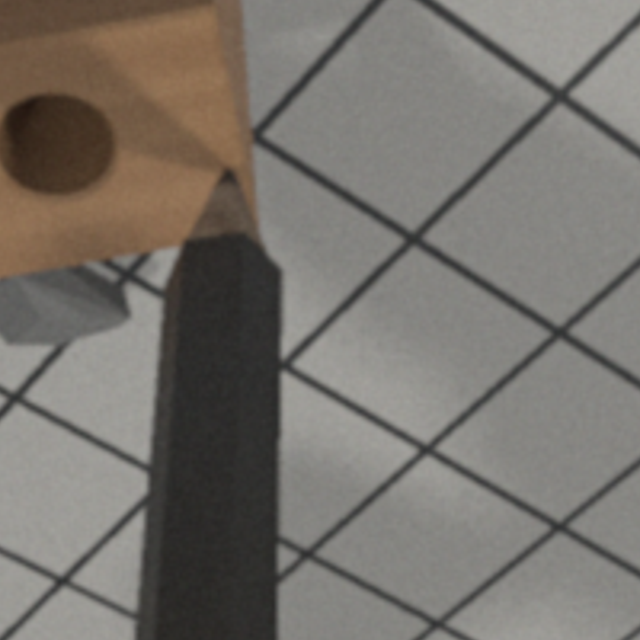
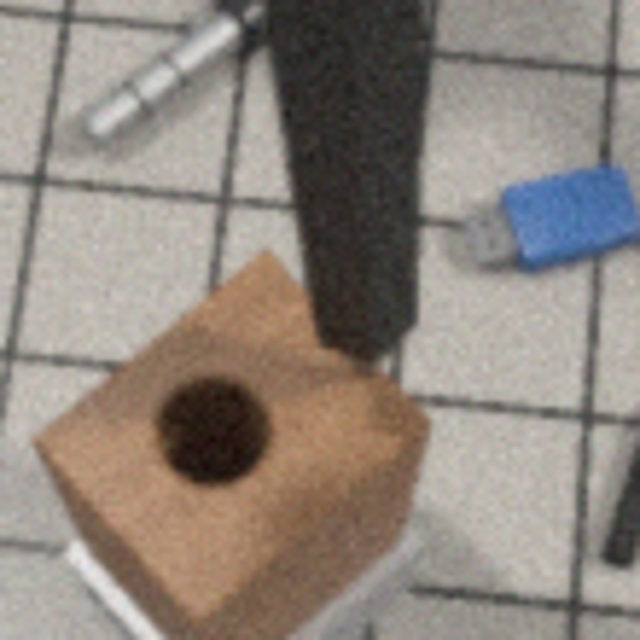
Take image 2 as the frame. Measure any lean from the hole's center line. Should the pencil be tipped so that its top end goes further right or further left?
right
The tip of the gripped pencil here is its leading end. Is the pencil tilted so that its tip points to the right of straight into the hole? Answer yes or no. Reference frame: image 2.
yes
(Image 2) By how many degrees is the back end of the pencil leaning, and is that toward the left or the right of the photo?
4°, toward the left.
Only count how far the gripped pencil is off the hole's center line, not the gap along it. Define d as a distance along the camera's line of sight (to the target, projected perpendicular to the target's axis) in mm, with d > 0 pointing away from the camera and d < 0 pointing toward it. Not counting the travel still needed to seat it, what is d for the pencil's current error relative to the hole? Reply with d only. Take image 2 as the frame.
6
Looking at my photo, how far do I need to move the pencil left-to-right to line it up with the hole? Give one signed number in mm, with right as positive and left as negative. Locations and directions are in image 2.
-16 mm
